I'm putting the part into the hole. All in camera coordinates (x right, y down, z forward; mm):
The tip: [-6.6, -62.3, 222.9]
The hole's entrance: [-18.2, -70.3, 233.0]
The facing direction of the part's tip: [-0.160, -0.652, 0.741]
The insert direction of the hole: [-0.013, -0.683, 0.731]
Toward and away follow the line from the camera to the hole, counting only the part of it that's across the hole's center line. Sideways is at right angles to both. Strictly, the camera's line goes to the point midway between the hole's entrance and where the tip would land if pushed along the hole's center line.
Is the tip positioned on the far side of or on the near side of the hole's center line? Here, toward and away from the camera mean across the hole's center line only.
near side
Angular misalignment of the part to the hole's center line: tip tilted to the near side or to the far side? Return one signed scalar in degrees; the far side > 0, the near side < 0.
2
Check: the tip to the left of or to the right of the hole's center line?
right
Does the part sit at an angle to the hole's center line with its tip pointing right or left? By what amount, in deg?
left, 8°
